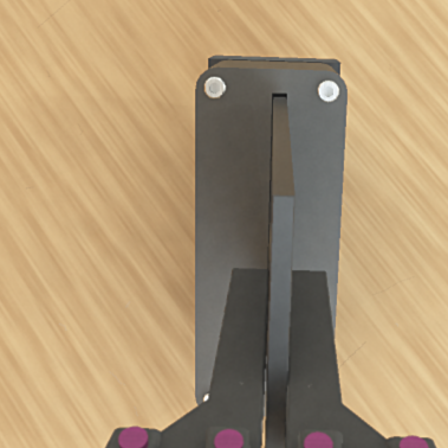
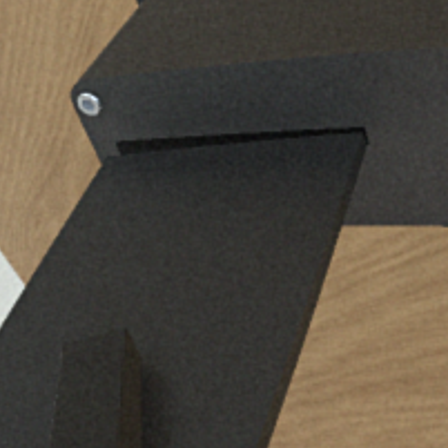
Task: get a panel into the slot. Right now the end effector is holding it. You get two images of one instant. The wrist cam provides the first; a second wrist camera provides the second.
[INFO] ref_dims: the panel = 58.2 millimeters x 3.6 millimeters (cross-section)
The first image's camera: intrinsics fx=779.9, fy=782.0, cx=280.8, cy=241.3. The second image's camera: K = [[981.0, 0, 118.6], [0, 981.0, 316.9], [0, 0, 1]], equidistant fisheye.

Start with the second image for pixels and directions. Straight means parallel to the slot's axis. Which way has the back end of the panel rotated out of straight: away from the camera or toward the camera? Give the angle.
Toward the camera, 3.5°
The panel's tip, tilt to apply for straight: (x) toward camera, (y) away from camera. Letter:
x
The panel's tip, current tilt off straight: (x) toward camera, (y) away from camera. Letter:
y
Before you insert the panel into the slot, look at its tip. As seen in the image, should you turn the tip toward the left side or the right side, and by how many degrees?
The right side, 2.4 degrees
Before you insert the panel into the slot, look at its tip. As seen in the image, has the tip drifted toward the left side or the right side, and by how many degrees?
The left side, 2.4 degrees
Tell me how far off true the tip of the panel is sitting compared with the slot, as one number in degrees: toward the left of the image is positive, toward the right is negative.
2.4°
